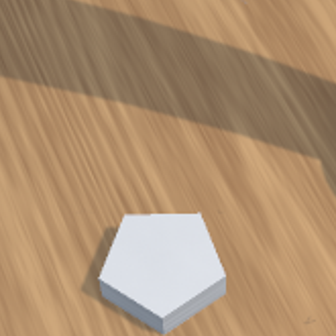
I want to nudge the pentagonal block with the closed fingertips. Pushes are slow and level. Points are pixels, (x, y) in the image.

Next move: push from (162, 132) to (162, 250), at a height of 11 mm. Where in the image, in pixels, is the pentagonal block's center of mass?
(163, 268)

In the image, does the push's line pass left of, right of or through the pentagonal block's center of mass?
Through it

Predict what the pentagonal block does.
It slides along with almost no turn.
